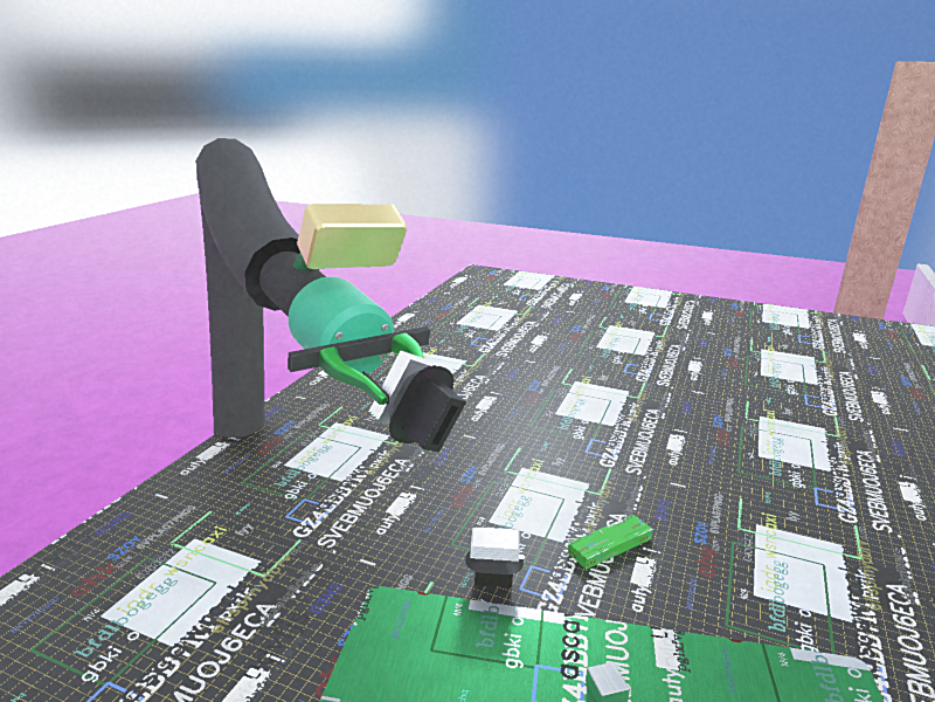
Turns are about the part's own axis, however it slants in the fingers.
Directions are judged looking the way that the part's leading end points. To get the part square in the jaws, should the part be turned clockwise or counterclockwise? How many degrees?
clockwise, 27 degrees
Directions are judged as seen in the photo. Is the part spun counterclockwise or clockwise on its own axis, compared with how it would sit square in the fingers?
clockwise
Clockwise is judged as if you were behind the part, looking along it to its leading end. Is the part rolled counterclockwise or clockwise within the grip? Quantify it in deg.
counterclockwise, 27 degrees
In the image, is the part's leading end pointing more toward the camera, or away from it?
toward
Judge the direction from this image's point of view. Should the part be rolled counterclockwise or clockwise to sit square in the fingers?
counterclockwise
